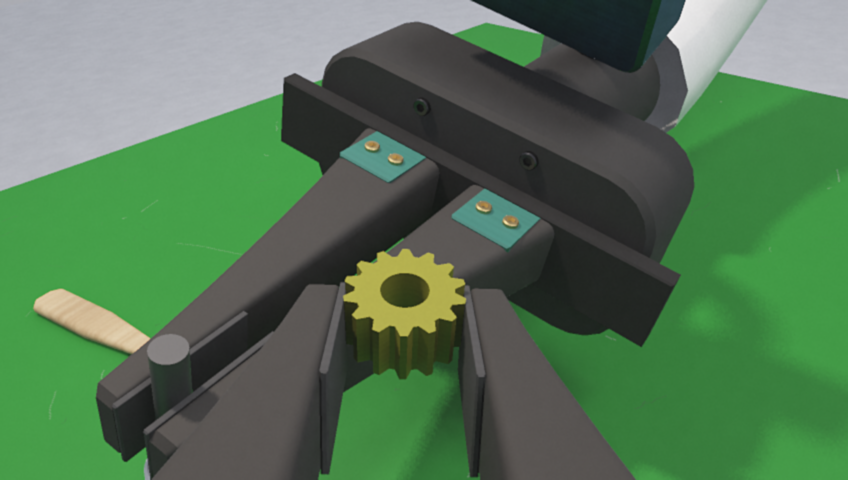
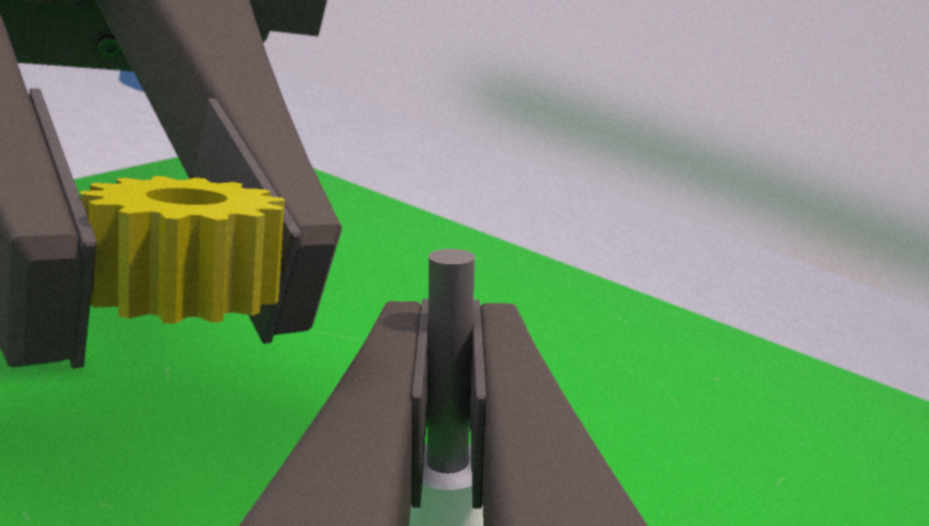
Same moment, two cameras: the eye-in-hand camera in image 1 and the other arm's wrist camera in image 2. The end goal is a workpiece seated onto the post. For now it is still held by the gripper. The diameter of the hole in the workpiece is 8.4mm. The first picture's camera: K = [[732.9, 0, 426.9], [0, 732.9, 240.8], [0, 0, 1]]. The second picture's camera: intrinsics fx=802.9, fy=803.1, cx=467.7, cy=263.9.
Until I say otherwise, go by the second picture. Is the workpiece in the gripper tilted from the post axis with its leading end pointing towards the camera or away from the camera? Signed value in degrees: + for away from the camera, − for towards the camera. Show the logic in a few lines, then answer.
Leading end at x=184, y=290
10 mm back along its center line: x=187, y=203
If it were straight, that would be at x=175, y=204
The difference has a component of 1.8 px away from the camera
At about 2.95 px/mm, that's 1.8 / 2.95 = 0.6 mm
Its back end leans asin(0.6 / 10) = 3° that way, so its leading end points towards the camera
=> -3
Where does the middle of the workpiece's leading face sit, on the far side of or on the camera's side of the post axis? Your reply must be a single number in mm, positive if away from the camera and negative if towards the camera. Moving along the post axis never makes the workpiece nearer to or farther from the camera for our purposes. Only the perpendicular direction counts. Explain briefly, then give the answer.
The second picture: leading end at x=184, y=290, post at x=451, y=256
The first picture: leading end at x=403, y=333, post at x=168, y=349
Let g be the gap along the axis, d the offset away from the second picture's camera, and s the offset to the right in the second picture
s ≈ -33.7 mm
In the second picture it looks -4.5 mm out along the axis: 0.94 g + 0.33 d + 0.05 s = -4.5
In the first picture it looks -2.7 mm out along the axis: 0.66 g - 0.53 d + 0.53 s = -2.7
Solving: g = 4.9 mm, d = -22.5 mm
=> -22.5
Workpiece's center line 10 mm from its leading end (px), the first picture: x=404, y=293
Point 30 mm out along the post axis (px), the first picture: x=155, y=213
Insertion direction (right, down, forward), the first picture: [-0.16, 0.75, 0.64]
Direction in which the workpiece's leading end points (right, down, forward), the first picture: [-0.04, 0.76, 0.65]
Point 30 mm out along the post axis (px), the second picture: x=456, y=45
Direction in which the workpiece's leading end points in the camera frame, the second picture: [-0.12, 0.96, 0.27]
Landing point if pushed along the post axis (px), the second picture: x=188, y=330
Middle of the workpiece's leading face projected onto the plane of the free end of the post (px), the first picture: x=400, y=351
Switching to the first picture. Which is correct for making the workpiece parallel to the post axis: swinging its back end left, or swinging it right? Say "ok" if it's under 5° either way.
Right
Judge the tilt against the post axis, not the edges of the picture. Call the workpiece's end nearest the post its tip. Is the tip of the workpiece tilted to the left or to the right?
The tip is tilted to the right.
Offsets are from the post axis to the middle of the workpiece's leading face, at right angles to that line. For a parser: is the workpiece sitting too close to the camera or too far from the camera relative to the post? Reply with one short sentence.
It is too far from the camera.
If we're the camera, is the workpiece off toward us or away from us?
away from us
